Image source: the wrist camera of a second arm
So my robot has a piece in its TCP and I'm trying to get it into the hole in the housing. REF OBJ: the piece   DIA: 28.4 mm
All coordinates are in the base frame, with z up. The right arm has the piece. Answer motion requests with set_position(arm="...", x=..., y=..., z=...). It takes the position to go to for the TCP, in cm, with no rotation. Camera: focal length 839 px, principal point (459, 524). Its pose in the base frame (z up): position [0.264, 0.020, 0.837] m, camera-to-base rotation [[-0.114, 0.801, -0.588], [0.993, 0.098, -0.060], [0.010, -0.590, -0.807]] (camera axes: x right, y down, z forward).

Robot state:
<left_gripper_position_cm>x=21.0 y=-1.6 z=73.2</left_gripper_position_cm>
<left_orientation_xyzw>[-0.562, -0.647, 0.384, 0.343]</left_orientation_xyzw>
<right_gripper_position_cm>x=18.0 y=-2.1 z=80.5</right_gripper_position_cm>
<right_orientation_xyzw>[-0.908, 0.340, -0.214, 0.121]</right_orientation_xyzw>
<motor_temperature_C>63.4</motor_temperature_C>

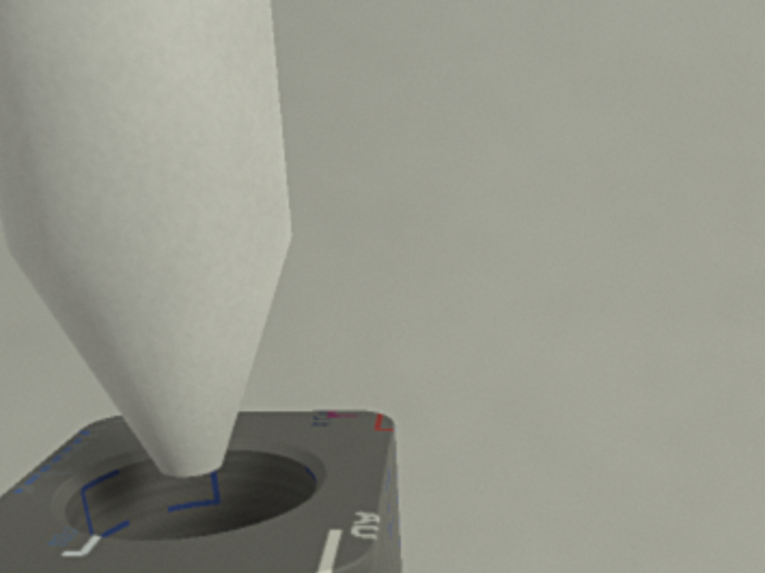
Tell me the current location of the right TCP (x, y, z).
x=18.0 y=-2.1 z=80.5
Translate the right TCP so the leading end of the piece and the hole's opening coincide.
set_position(arm="right", x=18.1, y=-2.1, z=80.3)
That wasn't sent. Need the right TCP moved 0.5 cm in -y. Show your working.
Now at x=18.0 y=-2.1 z=80.5
Move by x=0.0 y=-0.5 z=0.0
x: 18.0 + 0.0 = 18.0
y: -2.1 - 0.5 = -2.6
z: 80.5 + 0.0 = 80.5
Final answer: set_position(arm="right", x=18.0, y=-2.6, z=80.5)
